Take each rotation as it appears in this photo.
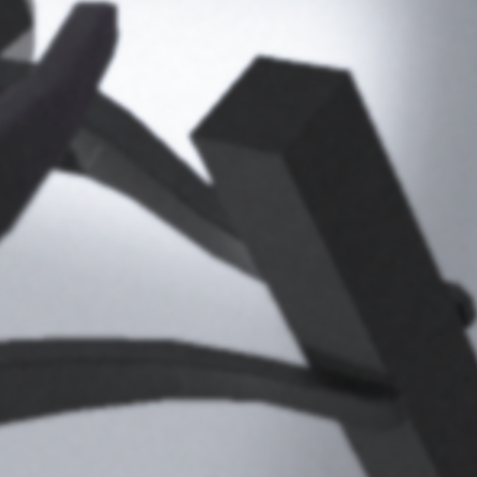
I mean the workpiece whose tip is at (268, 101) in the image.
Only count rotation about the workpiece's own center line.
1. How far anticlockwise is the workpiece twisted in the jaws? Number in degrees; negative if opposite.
-4.7
